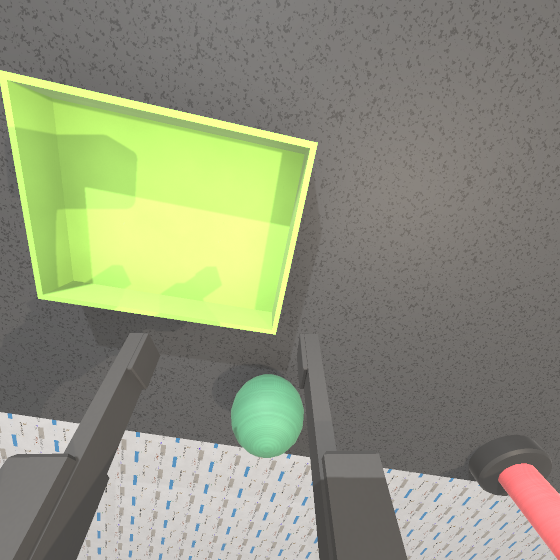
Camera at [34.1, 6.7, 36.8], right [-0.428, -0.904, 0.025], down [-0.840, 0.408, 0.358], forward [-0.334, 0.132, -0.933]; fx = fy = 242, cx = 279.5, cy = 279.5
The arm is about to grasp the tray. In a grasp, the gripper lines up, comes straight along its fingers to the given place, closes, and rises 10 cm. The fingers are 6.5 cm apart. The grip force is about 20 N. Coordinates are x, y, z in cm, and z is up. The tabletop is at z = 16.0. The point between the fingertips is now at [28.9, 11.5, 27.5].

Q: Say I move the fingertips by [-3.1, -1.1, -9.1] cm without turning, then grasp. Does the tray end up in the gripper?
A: Yes.
